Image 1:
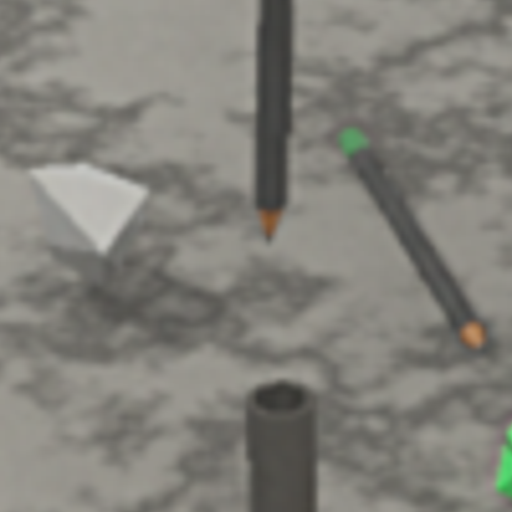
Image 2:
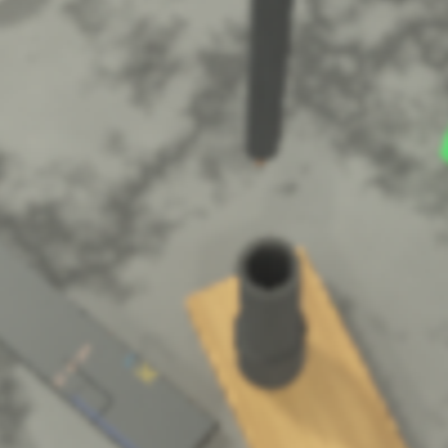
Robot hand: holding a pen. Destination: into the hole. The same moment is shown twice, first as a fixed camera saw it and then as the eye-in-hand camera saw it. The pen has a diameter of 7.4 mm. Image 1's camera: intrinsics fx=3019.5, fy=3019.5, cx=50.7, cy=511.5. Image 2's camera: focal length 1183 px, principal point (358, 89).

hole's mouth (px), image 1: (280, 398)
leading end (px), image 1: (269, 242)
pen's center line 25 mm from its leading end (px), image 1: (272, 137)
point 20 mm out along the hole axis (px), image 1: (279, 318)
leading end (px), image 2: (260, 166)
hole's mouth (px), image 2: (269, 266)
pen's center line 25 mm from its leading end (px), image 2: (264, 107)
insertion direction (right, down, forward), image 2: [-0.06, 0.53, 0.85]
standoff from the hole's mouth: 34.2 mm
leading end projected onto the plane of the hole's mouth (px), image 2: (262, 237)
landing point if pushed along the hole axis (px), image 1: (272, 380)
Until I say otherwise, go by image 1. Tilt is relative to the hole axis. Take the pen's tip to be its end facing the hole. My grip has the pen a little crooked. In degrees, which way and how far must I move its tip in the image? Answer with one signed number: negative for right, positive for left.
-3°
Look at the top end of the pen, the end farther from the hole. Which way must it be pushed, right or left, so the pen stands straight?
Left
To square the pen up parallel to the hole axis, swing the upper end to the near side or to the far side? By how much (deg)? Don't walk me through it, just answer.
2° to the far side
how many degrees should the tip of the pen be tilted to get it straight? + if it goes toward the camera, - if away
+2°
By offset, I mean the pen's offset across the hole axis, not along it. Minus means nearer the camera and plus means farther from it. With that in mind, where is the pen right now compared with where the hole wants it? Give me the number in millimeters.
+7.3 mm
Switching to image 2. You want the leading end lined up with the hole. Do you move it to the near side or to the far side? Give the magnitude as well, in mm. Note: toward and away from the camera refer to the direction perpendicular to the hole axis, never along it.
7.4 mm to the near side
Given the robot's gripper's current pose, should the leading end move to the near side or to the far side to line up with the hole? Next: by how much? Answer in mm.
7.4 mm to the near side
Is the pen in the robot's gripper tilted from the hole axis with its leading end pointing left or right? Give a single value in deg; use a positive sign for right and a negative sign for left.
-3
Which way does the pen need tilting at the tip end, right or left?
Right
